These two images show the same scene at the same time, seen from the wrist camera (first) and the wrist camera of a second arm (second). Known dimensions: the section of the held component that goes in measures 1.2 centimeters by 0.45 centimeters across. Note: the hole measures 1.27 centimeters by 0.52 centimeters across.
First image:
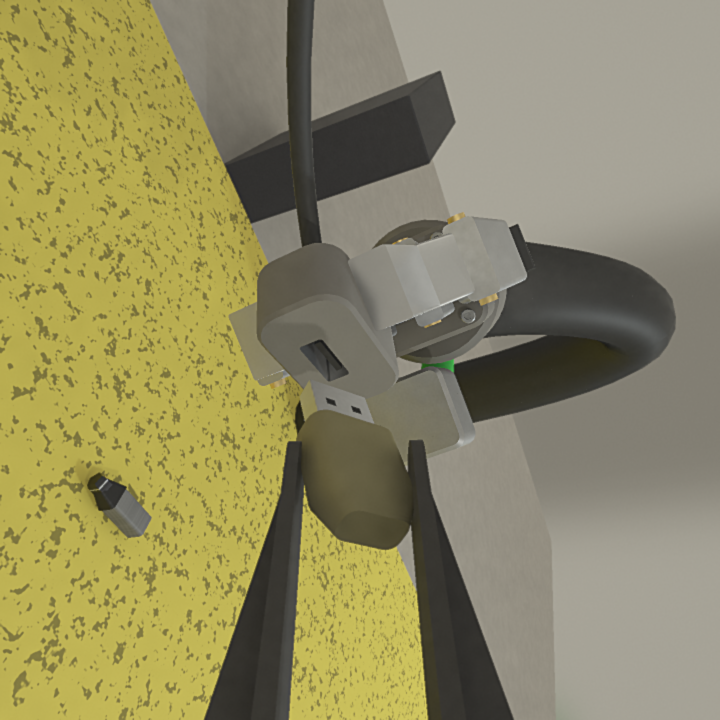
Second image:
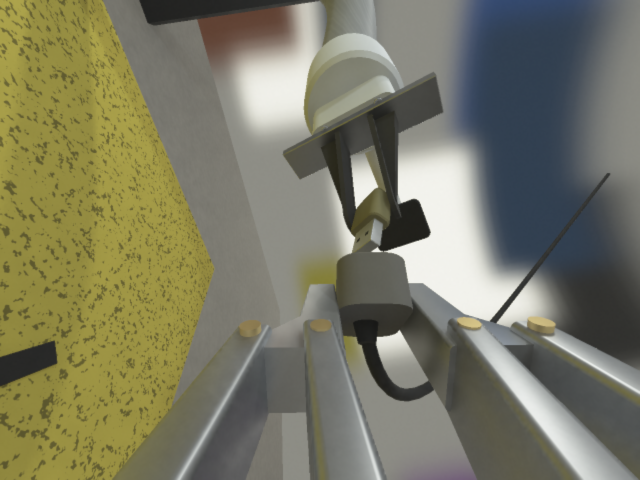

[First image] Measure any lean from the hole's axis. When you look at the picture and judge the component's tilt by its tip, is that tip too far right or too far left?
The tip is too far left.
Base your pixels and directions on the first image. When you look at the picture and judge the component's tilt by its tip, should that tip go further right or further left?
The tip should go further right.
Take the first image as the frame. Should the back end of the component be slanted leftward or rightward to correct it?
It should be slanted leftward.
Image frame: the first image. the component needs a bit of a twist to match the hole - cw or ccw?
cw
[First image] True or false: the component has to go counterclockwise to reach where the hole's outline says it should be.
False.
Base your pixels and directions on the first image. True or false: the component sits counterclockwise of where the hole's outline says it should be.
True.
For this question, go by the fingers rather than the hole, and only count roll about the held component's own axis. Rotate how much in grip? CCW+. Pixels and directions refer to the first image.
+30°
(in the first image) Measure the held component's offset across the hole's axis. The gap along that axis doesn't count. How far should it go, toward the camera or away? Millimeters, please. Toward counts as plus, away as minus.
-3 mm
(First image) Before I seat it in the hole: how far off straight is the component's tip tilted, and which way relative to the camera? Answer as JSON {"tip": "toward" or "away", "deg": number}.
{"tip": "away", "deg": 15}
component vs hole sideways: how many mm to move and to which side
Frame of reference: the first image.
1 mm, left
